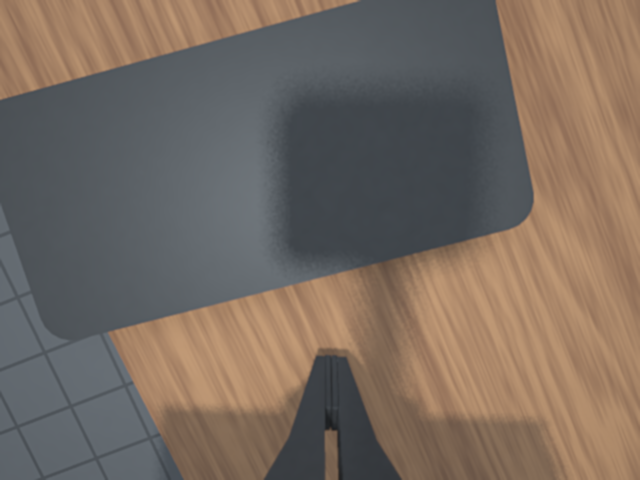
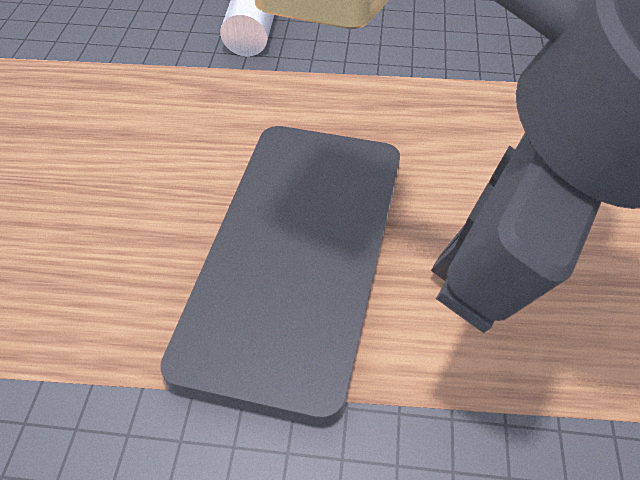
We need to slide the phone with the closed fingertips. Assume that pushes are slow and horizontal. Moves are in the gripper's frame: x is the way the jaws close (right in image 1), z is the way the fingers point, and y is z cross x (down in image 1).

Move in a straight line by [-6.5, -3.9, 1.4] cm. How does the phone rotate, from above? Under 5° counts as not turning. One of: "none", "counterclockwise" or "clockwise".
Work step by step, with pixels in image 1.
The push goes from [330, 365] to [137, 236].
In image 1, it goes mostly left.
The center of mass is at [260, 167].
The push's line passes below the center of mass.
Pushing left, below the center of mass, turns it clockwise.
Answer: clockwise
